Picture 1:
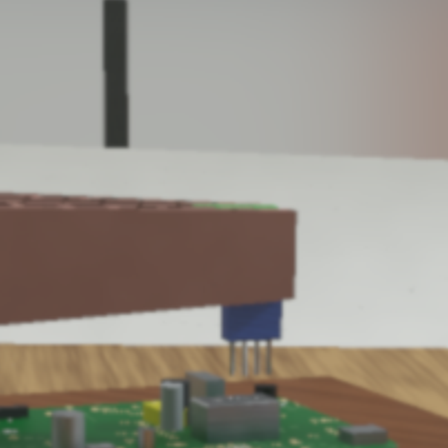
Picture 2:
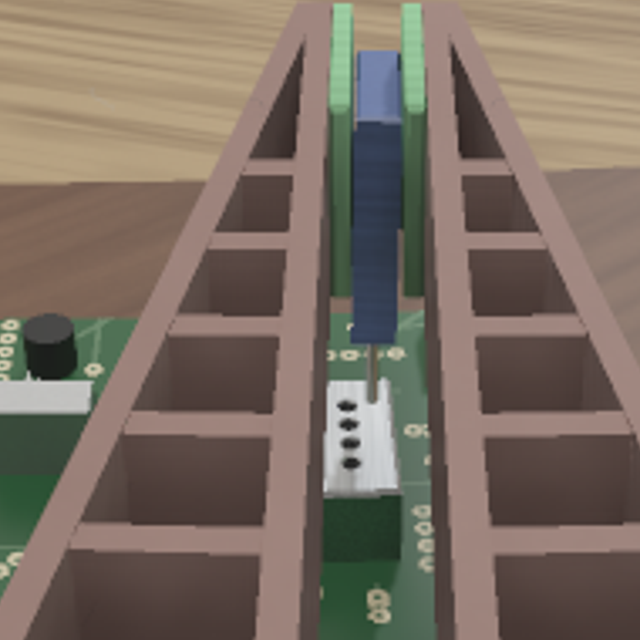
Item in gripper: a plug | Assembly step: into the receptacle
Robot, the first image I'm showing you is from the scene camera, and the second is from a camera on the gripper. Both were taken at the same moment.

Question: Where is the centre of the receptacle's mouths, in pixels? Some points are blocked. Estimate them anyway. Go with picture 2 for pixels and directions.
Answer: [349, 433]
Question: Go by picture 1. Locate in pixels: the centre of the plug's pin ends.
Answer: [250, 375]
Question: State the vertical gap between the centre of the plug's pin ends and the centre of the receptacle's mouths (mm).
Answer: 4.8
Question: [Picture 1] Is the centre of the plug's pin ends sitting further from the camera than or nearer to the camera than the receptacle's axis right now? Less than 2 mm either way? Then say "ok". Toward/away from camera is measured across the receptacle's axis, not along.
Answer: ok
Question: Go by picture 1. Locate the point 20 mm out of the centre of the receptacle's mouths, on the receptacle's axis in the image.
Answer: [236, 293]
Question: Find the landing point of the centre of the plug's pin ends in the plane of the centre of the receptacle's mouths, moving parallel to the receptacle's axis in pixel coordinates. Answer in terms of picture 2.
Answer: [372, 416]
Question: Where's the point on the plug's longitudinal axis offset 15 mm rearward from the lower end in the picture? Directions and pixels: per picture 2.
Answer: [375, 220]
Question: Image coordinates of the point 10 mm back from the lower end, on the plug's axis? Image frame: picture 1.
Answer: [251, 322]
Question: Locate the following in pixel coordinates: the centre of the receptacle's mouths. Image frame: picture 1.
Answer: [235, 398]
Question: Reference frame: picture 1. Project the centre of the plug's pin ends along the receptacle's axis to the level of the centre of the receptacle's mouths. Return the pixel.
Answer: [250, 400]
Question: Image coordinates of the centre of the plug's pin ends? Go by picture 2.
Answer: [371, 372]
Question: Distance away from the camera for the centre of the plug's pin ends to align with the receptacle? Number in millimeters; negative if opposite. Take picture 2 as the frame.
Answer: -2.2
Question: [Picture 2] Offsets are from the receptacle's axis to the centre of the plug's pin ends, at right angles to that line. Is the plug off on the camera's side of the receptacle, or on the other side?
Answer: the other side
